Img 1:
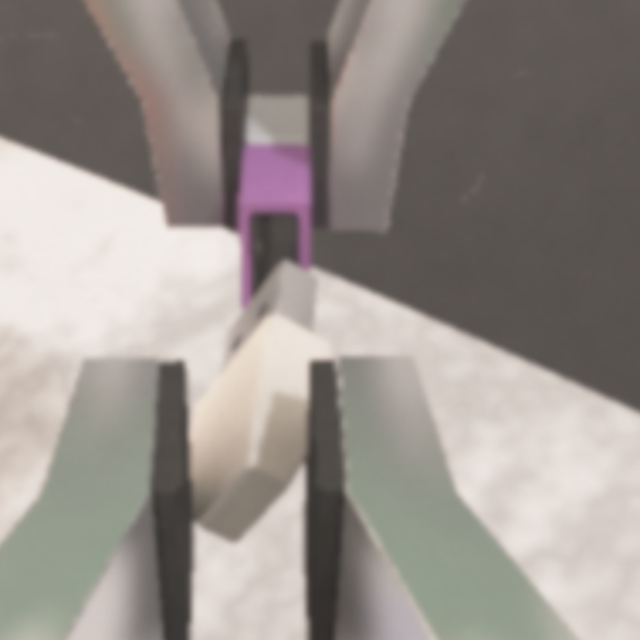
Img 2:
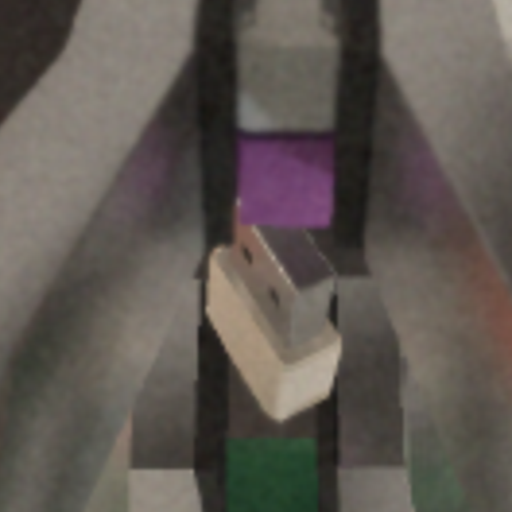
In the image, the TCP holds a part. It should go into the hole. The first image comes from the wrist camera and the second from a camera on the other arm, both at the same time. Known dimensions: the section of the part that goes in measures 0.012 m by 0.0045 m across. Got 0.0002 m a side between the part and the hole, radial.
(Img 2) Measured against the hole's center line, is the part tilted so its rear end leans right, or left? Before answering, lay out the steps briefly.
Tip at (285, 236)
30 mm back along its center line: (264, 372)
If it were straight, that would be at (282, 373)
The difference has a component of 18.3 px left
At about 8.88 px/mm, that's 18.3 / 8.88 = 2.1 mm
Its rear end leans asin(2.1 / 30) = 4° that way, so its tip points right
So: left
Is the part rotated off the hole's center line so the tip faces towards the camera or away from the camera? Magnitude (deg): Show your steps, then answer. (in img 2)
Tip at (285, 236)
30 mm back along its center line: (264, 372)
If it were straight, that would be at (282, 373)
The difference has a component of 0.4 px away from the camera
At about 7.93 px/mm, that's 0.4 / 7.93 = 0.1 mm
Its rear end leans asin(0.1 / 30) = 0° that way
So: 0°
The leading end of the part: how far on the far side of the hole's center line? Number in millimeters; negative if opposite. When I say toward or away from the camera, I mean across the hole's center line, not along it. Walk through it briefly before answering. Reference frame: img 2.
Img 2: tip at (285, 236), hole at (285, 152)
Img 1: tip at (272, 304), hole at (274, 258)
Let g be the gap along the axis, d the offset away from img 2's camera, and s the offset to the right in img 2
s ≈ 0.1 mm
In img 2 it looks 8.0 mm out along the axis: 0.56 g - 0.83 d = 8.0
In img 1 it looks 4.9 mm out along the axis: 0.58 g + 0.81 d - 0.03 s = 4.9
Solving: g = 11.3 mm, d = -2.0 mm
So: -2.0
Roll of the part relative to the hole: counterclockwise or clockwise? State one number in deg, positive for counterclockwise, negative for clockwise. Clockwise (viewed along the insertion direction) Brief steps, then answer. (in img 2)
Across its tip, its midline runs from (264, 246) to (305, 227)
Matched to the hole, that would run from (261, 235) to (308, 237)
So it's rolled about 31° clockwise
So: -31
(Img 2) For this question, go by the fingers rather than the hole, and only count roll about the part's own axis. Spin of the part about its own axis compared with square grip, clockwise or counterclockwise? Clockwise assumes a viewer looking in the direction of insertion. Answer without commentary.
clockwise
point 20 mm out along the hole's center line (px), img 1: (270, 369)
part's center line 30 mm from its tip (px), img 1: (242, 502)
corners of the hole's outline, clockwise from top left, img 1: (252, 214), (296, 214), (295, 301), (253, 301)
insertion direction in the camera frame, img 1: [0.06, -0.70, 0.71]
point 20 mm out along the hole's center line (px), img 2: (283, 263)
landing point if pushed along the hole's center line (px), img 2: (286, 171)
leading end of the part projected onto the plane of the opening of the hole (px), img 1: (275, 244)
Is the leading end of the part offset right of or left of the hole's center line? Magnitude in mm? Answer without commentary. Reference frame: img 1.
0.0 mm
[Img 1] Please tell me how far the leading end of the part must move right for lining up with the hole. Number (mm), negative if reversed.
0.0
